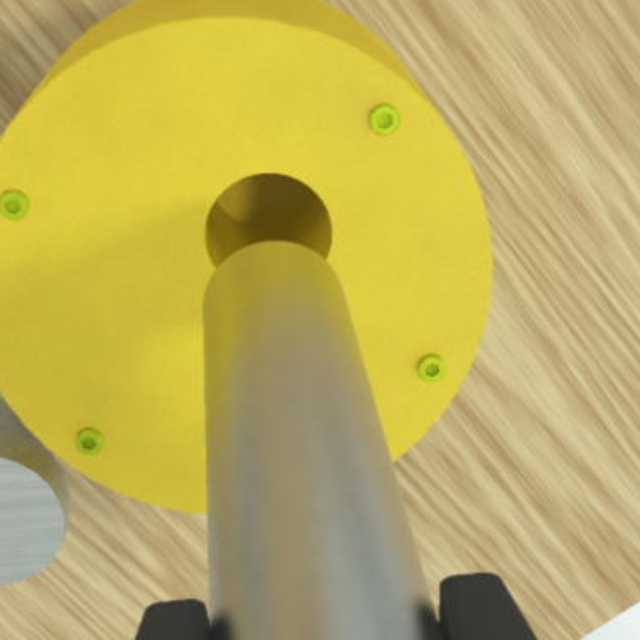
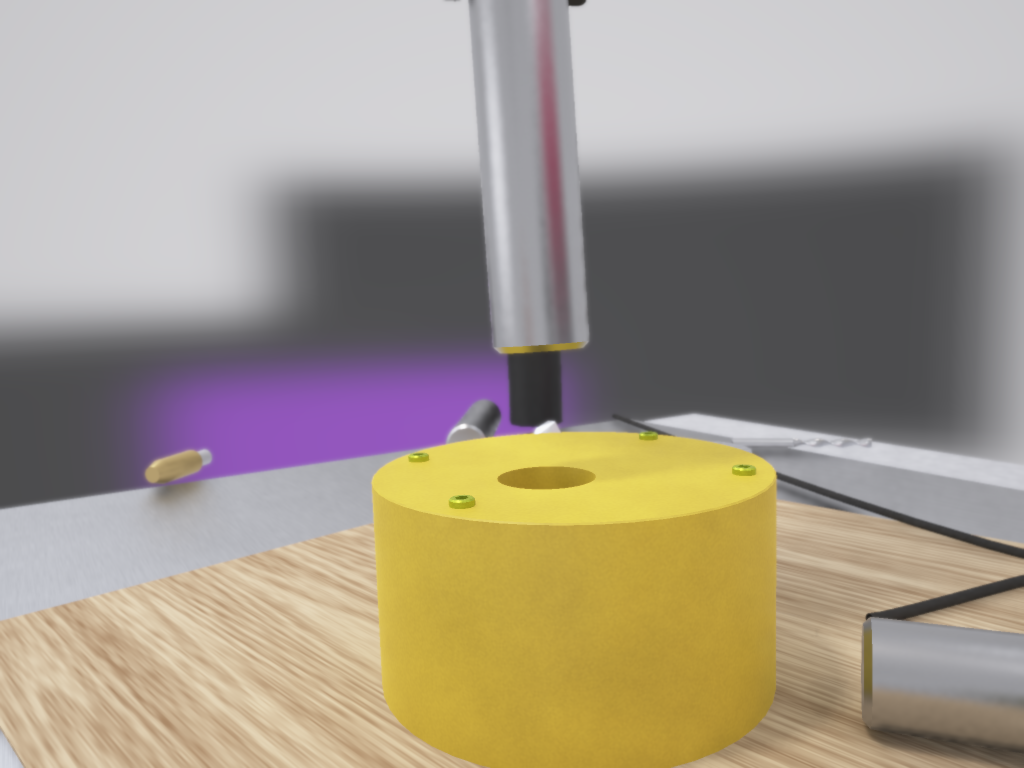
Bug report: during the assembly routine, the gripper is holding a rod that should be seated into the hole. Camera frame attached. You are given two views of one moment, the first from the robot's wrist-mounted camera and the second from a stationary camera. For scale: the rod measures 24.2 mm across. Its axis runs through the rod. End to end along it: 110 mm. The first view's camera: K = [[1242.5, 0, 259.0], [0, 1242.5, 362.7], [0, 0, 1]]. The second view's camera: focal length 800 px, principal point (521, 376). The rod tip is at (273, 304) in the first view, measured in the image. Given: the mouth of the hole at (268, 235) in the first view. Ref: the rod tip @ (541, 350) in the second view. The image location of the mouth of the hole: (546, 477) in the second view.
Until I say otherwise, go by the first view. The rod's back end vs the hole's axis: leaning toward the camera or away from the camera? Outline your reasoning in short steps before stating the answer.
If it were straight, the rod would be seen about 21° from end-on
It's seen about 24° from end-on
Its back end leans 24 - 21 = 3° away from the camera, so its leading end points toward the camera
=> Away

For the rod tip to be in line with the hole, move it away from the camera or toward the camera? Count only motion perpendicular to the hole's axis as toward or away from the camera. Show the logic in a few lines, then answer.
The first view: leading end at (273, 304), hole at (268, 235)
The second view: leading end at (541, 350), hole at (546, 477)
Let g be the gap along the axis, d the offset away from the first view's camera, and s the offset to the right in the first view
s ≈ -0.1 mm
In the first view it looks 11.7 mm out along the axis: 0.3 g + 0.95 d = 11.7
In the second view it looks 31.3 mm out along the axis: 0.97 g + 0.23 d - 0.04 s = 31.3
Solving: g = 31.7 mm, d = 2.3 mm
=> Toward

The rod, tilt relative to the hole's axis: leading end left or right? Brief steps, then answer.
Leading end at (273, 304)
50 mm back along its center line: (295, 453)
If it were straight, that would be at (283, 438)
The difference has a component of 11.2 px right
At about 7.49 px/mm, that's 11.2 / 7.49 = 1.5 mm
Its back end leans asin(1.5 / 50) = 2° that way, so its leading end points left
=> Left
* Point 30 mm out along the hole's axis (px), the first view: (272, 288)
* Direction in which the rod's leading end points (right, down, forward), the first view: [-0.05, -0.44, 0.90]
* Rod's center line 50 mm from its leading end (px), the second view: (527, 146)
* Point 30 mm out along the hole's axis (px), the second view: (543, 357)
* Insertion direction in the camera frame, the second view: [0.03, 0.99, 0.11]
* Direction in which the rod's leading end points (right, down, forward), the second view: [0.07, 1.00, 0.06]
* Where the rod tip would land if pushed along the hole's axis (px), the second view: (545, 475)
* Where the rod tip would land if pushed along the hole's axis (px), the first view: (269, 246)
